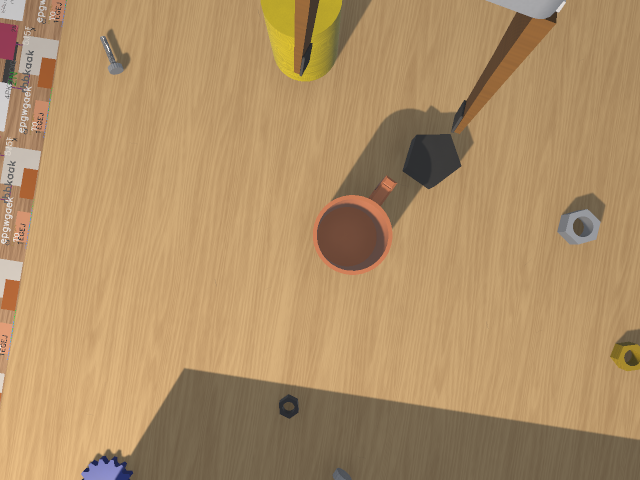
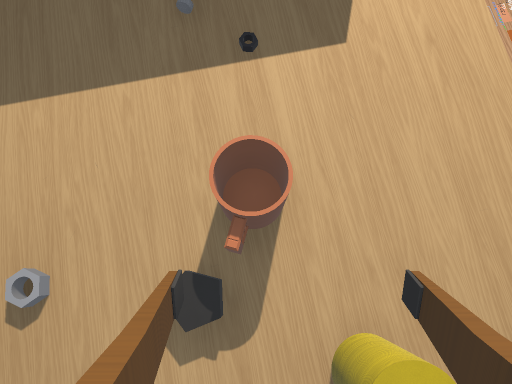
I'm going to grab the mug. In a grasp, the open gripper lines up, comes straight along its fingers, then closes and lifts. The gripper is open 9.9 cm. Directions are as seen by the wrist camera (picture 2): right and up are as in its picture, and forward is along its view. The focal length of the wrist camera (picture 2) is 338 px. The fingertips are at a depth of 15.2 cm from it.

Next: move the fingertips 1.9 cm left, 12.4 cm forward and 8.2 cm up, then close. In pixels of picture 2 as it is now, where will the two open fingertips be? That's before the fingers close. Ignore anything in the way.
(192, 143) and (313, 143)

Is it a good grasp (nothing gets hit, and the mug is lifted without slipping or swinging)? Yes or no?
No

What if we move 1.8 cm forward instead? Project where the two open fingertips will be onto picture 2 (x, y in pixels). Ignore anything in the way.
(190, 274) and (387, 274)

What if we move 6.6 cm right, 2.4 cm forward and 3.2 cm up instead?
(320, 211) and (510, 211)

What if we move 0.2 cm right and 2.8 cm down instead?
(187, 346) and (407, 347)

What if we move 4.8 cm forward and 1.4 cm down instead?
(200, 285) and (367, 285)
